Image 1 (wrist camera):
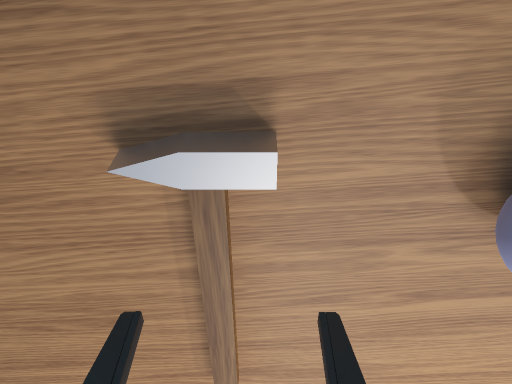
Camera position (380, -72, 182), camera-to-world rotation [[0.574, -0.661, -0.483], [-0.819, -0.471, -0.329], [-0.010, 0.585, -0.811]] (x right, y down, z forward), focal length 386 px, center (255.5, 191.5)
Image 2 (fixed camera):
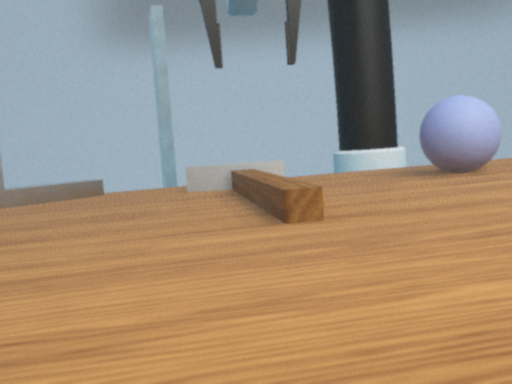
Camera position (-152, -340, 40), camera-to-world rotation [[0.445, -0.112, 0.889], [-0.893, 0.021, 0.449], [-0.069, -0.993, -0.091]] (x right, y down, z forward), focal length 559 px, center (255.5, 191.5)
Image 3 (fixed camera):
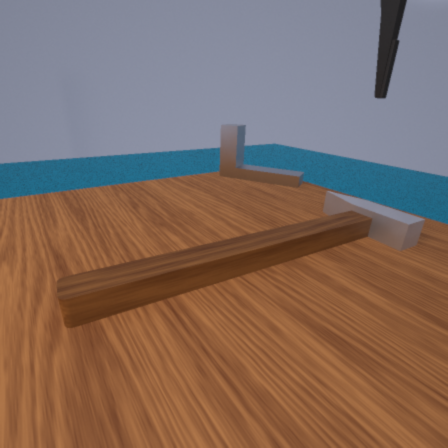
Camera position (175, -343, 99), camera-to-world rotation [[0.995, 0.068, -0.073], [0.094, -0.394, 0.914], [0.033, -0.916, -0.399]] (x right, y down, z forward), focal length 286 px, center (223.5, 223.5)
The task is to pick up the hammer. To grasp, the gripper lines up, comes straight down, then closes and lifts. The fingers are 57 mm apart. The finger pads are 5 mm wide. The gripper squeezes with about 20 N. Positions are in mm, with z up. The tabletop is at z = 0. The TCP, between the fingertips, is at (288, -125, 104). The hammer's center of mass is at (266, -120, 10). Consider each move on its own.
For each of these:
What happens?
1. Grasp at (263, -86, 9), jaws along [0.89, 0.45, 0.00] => It's held firmly, and lifts cleanly.
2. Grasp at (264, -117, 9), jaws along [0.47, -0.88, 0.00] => It's held firmly, and lifts cleanly.
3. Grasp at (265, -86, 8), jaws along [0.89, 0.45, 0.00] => It's held firmly, and lifts cleanly.
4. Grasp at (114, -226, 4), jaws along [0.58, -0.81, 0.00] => It swings in the fingers, since they grip too far from its center of mass.
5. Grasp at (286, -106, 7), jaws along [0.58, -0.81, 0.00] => A finger hits the hammer on the way in.
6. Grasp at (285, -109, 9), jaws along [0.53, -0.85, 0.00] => A finger hits the hammer on the way in.
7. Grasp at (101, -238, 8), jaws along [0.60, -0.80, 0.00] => It swings in the fingers, since they grip too far from its center of mass.
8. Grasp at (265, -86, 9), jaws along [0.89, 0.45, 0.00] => It's held firmly, and lifts cleanly.
